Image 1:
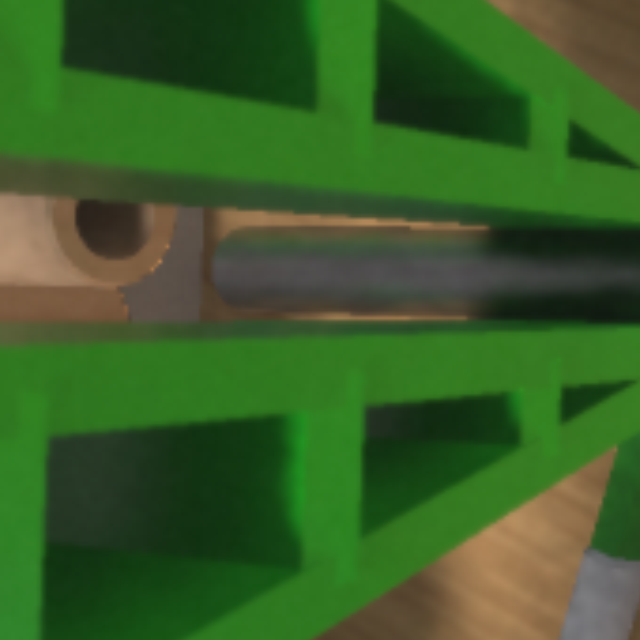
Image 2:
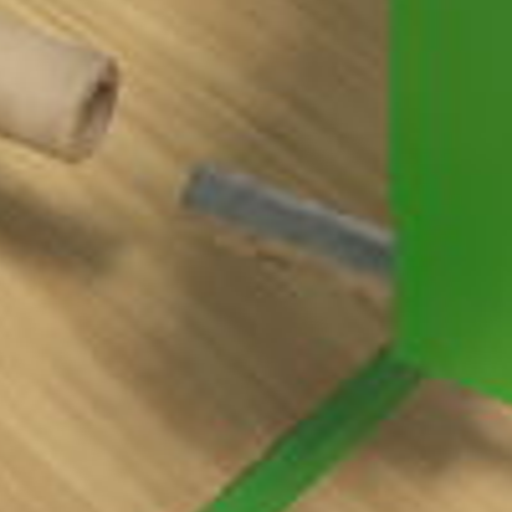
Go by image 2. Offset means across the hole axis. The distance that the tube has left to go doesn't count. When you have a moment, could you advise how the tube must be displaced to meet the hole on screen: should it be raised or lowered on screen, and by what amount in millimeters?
Raised, 4 mm

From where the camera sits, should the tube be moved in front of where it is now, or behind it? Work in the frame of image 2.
behind
